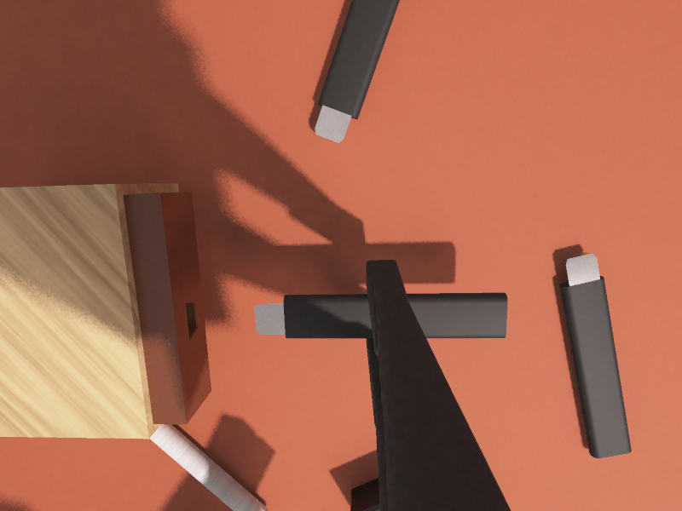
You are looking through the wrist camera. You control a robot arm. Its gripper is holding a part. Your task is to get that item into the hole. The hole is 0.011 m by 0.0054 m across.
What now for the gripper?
It's lined up and straight, so push it straight in.
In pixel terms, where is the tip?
(256, 316)
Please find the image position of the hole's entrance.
(192, 317)
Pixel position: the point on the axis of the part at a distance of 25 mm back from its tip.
(340, 316)
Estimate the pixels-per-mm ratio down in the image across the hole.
3.4
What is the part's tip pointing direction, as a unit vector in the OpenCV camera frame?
[-1.00, 0.02, 0.07]
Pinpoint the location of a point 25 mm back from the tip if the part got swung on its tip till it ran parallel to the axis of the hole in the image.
(340, 316)
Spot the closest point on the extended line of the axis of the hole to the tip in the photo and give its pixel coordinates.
(256, 317)
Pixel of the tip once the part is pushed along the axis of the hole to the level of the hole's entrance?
(193, 317)
